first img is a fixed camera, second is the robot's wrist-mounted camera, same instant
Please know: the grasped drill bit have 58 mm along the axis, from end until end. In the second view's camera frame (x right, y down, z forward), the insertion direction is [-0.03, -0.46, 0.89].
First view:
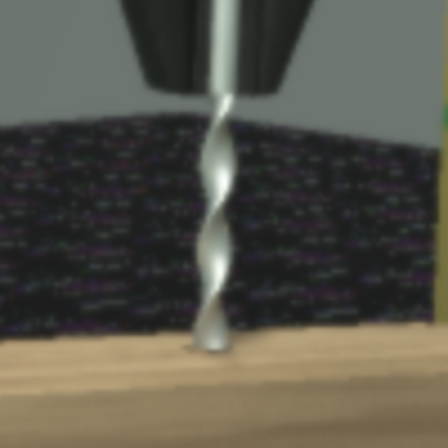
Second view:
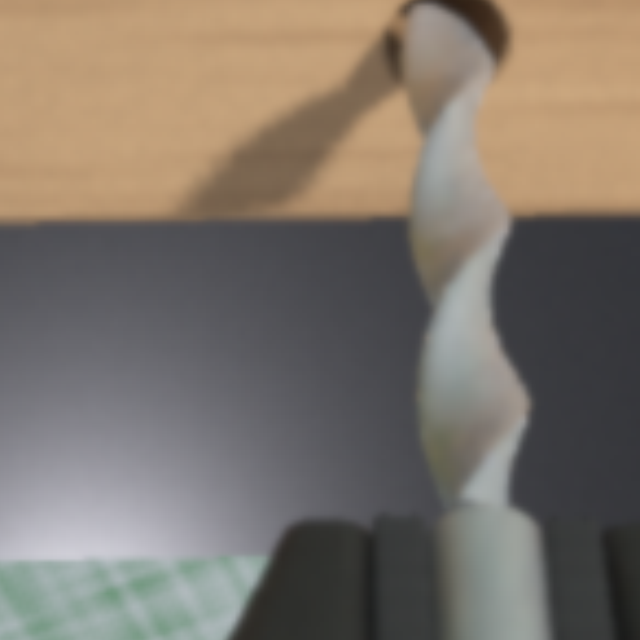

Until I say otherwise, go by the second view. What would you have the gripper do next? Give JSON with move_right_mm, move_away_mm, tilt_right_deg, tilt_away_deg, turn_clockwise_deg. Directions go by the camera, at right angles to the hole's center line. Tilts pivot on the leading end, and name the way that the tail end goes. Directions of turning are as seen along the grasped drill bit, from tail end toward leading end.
{"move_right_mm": 0.0, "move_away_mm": 0.8, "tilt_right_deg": 2, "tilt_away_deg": -3, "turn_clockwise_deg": 0}

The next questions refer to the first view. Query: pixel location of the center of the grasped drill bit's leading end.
(210, 347)

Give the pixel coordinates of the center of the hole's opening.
(207, 348)

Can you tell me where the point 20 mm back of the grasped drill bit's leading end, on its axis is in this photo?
(216, 190)

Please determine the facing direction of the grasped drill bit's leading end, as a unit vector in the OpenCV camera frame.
[-0.04, 1.00, 0.05]

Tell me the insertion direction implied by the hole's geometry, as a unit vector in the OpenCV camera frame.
[-0.04, 0.99, 0.12]

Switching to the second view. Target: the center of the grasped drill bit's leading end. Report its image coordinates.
(445, 31)

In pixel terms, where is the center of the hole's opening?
(446, 43)

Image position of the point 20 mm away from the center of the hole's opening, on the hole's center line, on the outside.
(484, 305)

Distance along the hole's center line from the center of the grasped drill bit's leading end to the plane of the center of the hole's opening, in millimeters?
0.2 mm

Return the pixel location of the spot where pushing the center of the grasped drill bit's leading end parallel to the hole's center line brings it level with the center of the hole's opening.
(445, 29)

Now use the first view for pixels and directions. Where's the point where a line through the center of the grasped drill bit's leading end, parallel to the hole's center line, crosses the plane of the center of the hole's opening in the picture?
(210, 349)

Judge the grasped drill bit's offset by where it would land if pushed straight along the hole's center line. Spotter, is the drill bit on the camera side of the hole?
Yes

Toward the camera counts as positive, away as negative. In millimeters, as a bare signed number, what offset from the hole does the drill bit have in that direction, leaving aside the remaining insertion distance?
0.7
